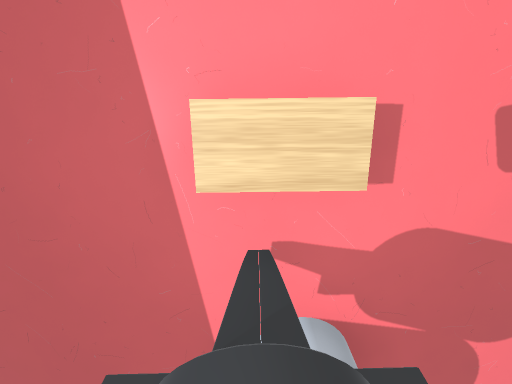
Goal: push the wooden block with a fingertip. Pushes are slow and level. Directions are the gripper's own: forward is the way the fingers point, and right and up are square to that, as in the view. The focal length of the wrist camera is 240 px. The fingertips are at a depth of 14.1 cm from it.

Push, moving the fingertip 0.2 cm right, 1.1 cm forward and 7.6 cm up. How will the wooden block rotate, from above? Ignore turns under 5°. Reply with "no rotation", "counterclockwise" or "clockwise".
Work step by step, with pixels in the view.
The push goes from (258, 256) to (258, 120).
In the view, it goes mostly up.
The center of mass is at (279, 145).
The push's line passes left of the center of mass.
Pushing up, left of the center of mass, turns it clockwise.
Answer: clockwise

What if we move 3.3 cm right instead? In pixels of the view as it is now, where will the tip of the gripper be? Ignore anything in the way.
(314, 255)

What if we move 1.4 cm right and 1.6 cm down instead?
(282, 277)
